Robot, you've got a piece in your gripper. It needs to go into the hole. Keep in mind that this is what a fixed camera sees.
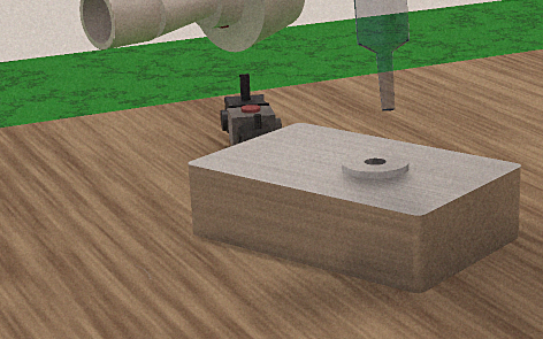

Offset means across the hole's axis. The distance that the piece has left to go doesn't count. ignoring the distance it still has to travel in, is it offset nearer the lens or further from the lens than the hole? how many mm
further from the lens, 21 mm

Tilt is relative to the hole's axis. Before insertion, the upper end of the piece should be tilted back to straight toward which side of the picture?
Right

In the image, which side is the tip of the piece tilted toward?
Right

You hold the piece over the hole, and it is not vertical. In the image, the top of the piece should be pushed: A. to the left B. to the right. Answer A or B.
B

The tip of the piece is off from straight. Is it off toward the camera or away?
toward

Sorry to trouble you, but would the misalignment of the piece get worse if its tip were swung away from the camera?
No

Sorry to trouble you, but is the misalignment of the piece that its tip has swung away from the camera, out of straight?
No

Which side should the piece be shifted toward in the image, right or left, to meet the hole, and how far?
Left, 4 mm
